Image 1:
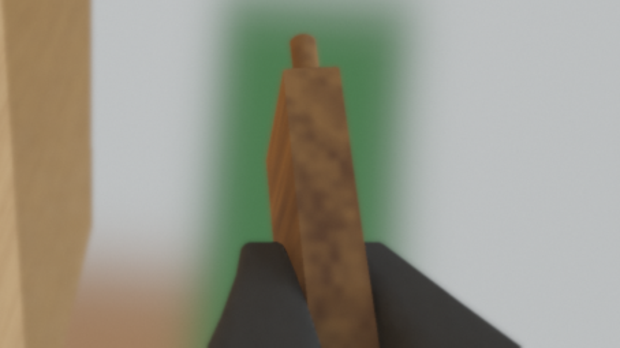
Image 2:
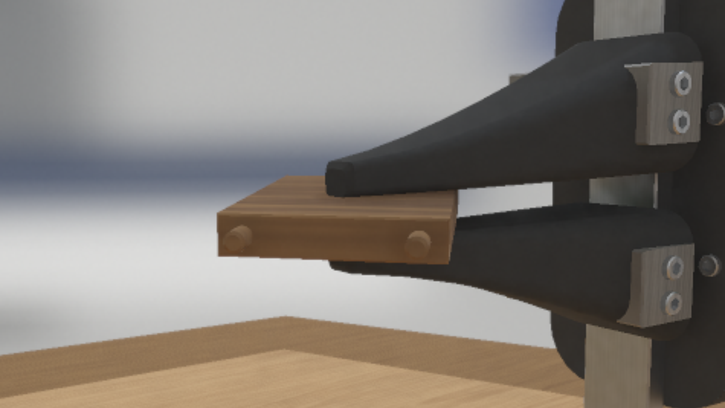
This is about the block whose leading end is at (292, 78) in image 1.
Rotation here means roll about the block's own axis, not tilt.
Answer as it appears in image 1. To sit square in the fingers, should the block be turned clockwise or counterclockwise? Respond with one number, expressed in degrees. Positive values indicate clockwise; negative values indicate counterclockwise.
+2
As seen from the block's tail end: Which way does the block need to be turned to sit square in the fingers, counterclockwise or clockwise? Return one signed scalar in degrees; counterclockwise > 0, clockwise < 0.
-2
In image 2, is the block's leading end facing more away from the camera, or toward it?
toward
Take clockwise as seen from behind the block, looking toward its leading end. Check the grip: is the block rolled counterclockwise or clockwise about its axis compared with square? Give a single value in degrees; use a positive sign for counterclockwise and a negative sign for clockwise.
+2
